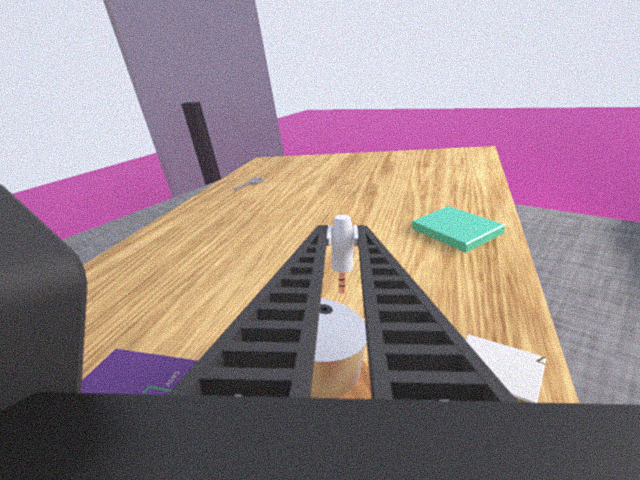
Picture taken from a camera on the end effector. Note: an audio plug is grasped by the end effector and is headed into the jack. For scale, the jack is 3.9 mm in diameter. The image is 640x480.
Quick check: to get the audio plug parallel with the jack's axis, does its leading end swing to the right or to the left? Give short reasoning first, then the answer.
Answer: Leading end at [341, 292]
30 mm back along its center line: [342, 236]
If it were straight, that would be at [351, 237]
The difference has a component of 8.9 px to the left
At about 2.15 px/mm, that's 8.9 / 2.15 = 4.1 mm
Its rear end leans asin(4.1 / 30) = 8° that way, so its leading end points to the right
Final answer: Left
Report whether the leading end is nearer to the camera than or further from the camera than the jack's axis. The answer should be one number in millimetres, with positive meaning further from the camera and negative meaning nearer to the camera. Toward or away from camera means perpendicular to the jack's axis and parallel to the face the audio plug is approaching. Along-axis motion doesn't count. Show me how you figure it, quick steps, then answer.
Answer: Leading end at [341, 292], jack at [324, 309]
Gap along the axis ≈ 15.5 mm
Pushed straight in, it lands at [337, 318]
Its miss has a component of 7.6 px nearer to the camera
Scale that way ≈ 1.08 px/mm
Offset = 7.6 / 1.08 = 7.0 mm
Final answer: -7.0
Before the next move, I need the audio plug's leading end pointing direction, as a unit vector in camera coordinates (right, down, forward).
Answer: [0.00, 0.92, 0.38]
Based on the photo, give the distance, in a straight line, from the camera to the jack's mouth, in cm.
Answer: 19.7 cm
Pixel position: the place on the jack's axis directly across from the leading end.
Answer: [327, 283]
